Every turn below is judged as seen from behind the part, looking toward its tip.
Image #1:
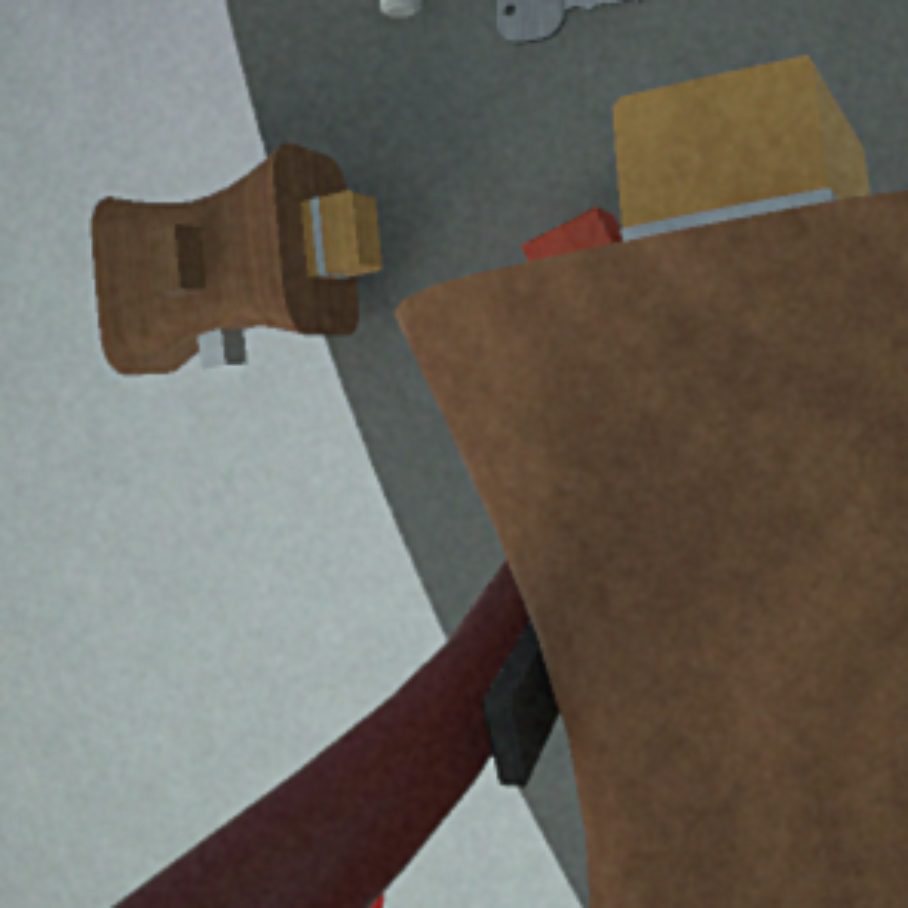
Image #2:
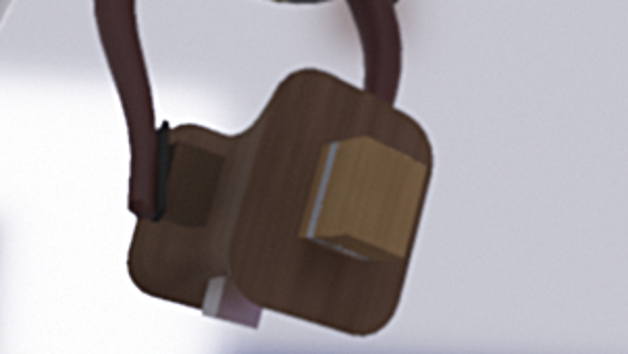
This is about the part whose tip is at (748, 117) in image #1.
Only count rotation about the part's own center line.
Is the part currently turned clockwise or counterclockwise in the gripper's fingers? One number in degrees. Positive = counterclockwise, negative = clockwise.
9
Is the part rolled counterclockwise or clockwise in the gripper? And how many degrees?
Counterclockwise, 9°
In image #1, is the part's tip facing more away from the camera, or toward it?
Away
